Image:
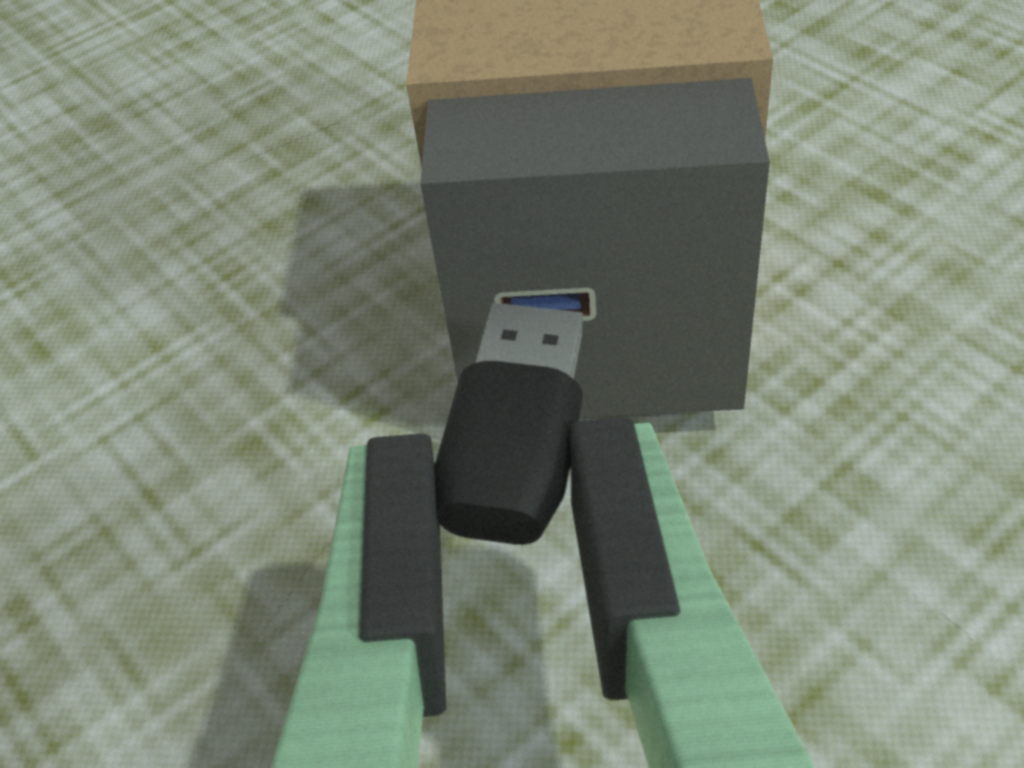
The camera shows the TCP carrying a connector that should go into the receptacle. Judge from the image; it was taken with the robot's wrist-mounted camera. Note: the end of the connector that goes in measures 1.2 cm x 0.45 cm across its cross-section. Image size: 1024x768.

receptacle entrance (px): [545, 306]
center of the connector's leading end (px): [537, 318]
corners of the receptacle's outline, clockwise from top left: [499, 296], [589, 291], [590, 316], [502, 321]
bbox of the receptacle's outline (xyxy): [499, 291, 590, 321]
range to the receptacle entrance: 15.9 cm
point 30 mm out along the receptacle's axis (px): [548, 482]
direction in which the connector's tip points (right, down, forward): [0.18, -0.74, 0.65]
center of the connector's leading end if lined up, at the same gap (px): [546, 345]
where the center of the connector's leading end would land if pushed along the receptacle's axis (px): [536, 279]
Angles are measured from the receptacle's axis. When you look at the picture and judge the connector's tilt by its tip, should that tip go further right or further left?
The tip should go further left.
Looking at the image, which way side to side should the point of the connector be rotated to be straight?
Left
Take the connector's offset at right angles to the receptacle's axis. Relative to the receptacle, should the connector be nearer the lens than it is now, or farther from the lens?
Farther
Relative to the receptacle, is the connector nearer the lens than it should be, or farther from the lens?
Nearer
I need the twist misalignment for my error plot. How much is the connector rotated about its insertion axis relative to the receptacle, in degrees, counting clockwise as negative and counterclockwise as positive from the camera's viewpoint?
-4°
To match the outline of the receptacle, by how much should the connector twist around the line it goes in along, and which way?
Anticlockwise, 4°.
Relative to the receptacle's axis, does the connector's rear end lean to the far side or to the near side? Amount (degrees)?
near side, 1°
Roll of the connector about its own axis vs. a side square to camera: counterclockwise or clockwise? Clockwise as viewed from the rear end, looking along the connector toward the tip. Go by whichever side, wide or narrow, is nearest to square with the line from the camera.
counterclockwise
